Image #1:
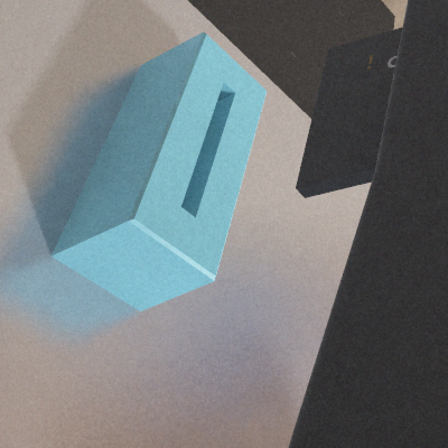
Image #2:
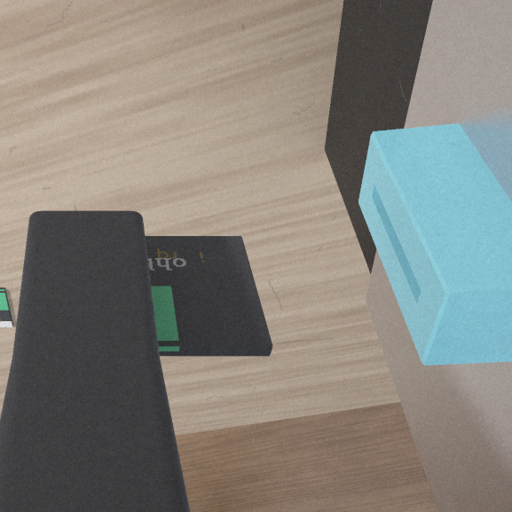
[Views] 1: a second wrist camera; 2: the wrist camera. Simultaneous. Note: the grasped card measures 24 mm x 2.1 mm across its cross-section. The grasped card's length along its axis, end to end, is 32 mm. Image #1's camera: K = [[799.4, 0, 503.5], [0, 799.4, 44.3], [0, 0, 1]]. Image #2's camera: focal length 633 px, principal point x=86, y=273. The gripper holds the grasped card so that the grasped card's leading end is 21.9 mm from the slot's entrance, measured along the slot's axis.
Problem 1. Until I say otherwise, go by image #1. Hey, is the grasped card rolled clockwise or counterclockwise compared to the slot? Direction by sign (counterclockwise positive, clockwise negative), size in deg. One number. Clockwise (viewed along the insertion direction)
+2
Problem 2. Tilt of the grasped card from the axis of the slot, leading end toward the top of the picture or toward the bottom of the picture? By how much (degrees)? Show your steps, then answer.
Leading end at x=316, y=118
10 mm back along its center line: x=385, y=99
If it were straight, that would be at x=379, y=88
The difference has a component of 12.4 px toward the bottom of the picture
At about 7.92 px/mm, that's 12.4 / 7.92 = 1.6 mm
Its tail end leans asin(1.6 / 10) = 9° that way, so its leading end points toward the top of the picture
=> Up, 9 degrees
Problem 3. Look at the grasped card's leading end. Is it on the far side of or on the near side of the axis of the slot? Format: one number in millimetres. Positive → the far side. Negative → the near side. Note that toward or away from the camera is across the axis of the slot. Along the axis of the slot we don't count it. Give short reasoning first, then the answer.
Image #1: leading end at x=316, y=118, slot at x=210, y=144
Image #2: leading end at x=255, y=291, slot at x=394, y=239
Let g be the gap along the axis, d the offset away from image #1's camera, and s the offset downward in image #1
s ≈ 2.8 mm
In image #1 it looks 12.9 mm out along the axis: 0.79 g + 0.61 d - 0.01 s = 12.9
In image #2 it looks 6.4 mm across the axis (down is positive): -0.98 d - 0.2 s = 6.4
Solving: g = 21.8 mm, d = -7.1 mm
=> -7.1
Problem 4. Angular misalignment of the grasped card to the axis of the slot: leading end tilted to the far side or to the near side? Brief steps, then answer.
If it were straight, the grasped card would be seen about 59° from end-on
It's seen about 62° from end-on
Its tail end leans 62 - 59 = 3° to the far side, so its leading end points to the near side
=> Near side
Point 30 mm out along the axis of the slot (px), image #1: x=380, y=64
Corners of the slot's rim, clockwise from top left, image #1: x=223, y=82, x=235, y=92, x=195, y=217, x=181, y=206
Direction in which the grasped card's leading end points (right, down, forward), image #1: [-0.94, 0.26, 0.24]
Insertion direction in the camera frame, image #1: [-0.87, 0.40, 0.29]
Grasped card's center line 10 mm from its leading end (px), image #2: x=190, y=291
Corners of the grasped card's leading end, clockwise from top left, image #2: x=242, y=236, x=273, y=346, x=270, y=356, x=240, y=245
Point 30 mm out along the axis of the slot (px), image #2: x=198, y=253
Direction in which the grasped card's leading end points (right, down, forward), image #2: [1.00, 0.00, 0.00]
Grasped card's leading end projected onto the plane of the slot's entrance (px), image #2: x=406, y=281
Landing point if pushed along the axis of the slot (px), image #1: x=188, y=177
